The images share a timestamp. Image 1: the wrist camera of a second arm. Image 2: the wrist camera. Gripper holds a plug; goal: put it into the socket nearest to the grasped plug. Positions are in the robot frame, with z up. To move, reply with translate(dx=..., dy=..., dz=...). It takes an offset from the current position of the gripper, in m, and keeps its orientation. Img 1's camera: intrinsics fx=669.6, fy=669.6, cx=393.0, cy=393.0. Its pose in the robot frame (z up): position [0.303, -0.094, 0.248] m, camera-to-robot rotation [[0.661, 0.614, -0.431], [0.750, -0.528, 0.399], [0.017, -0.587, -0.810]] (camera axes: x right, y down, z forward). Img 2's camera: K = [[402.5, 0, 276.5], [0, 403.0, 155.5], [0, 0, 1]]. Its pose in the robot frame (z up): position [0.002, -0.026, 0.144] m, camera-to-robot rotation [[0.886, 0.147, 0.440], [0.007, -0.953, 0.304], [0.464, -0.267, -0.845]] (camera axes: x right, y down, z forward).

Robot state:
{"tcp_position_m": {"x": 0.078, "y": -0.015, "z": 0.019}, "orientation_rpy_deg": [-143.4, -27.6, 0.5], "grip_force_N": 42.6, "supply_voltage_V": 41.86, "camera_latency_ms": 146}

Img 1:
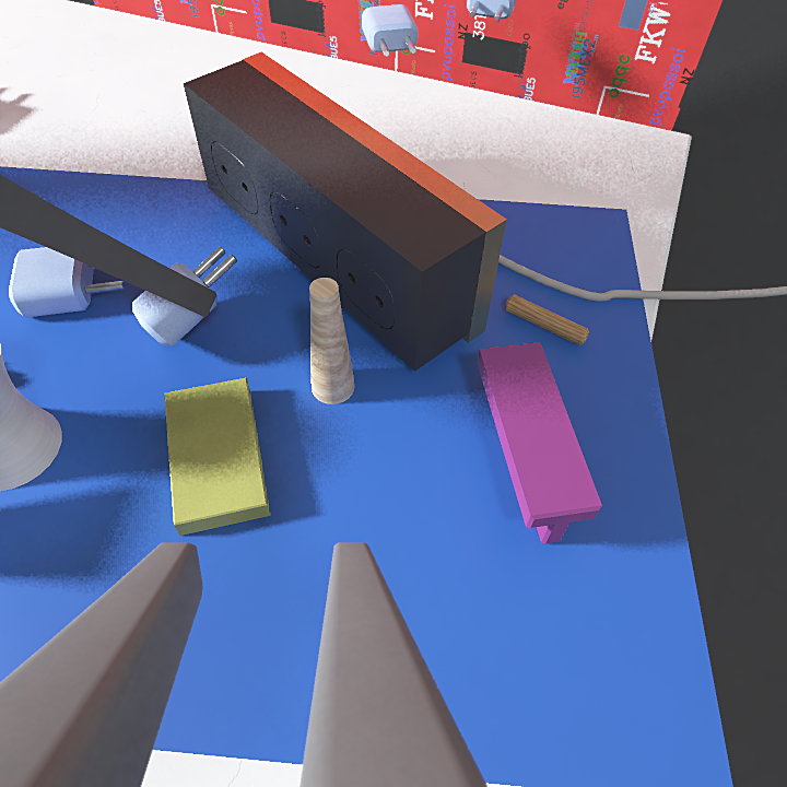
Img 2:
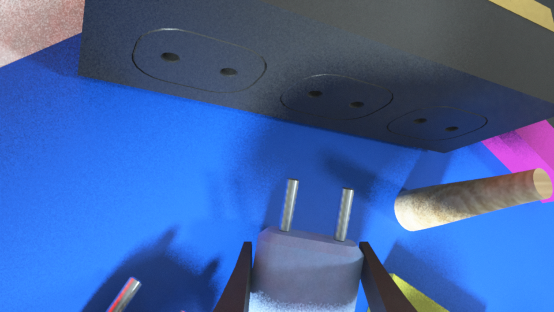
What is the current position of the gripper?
{"x": 0.078, "y": -0.015, "z": 0.019}
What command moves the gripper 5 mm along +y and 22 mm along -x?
translate(dx=-0.022, dy=0.005, dz=0.000)
